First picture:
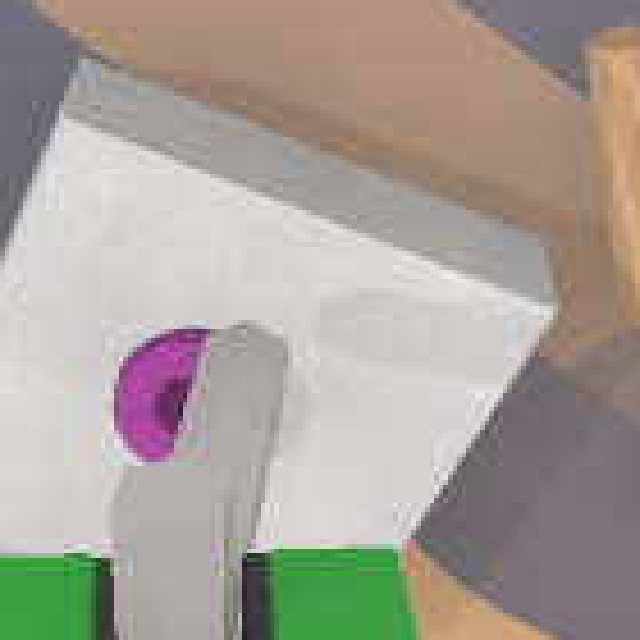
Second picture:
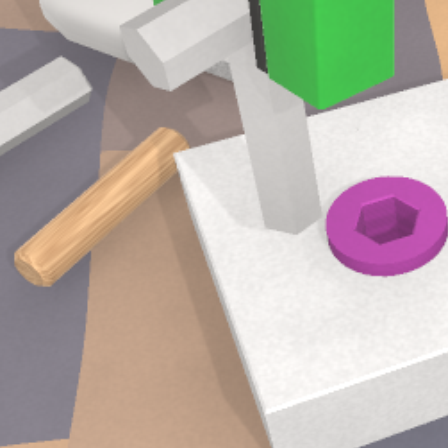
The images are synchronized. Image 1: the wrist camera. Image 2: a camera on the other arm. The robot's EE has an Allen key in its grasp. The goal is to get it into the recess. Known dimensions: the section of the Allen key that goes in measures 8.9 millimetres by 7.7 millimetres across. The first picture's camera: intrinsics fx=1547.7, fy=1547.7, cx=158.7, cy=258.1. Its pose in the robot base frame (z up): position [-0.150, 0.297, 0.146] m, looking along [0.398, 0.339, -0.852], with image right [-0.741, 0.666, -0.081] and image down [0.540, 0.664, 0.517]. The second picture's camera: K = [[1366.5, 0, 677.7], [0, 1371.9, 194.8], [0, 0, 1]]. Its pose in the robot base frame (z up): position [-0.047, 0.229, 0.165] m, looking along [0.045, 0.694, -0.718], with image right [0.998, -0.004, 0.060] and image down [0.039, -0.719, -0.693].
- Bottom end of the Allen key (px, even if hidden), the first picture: [247, 355]
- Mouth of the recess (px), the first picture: [196, 412]
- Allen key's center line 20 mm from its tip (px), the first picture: [216, 480]
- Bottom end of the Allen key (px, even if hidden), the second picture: [291, 212]
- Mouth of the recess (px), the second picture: [386, 218]
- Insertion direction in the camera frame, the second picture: [-0.06, 0.69, 0.72]
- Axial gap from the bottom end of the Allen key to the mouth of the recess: 6 mm
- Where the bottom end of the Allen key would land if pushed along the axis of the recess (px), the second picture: [298, 243]
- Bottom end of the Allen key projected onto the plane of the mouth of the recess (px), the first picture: [249, 318]

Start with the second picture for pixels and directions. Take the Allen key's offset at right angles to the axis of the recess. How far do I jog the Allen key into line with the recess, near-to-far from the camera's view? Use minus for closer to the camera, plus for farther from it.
+2 mm

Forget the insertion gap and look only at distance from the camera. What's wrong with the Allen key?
Too close to the camera.

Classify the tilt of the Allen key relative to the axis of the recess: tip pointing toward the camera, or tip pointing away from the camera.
Away

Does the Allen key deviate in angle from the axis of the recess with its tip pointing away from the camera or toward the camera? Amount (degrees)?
6° away

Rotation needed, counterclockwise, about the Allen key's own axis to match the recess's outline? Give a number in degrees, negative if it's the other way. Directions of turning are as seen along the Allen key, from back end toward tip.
-23

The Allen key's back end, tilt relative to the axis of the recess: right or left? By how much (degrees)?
1° right

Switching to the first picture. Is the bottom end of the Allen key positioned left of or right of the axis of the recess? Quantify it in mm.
5 mm right

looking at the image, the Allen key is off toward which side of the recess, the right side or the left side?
the right side
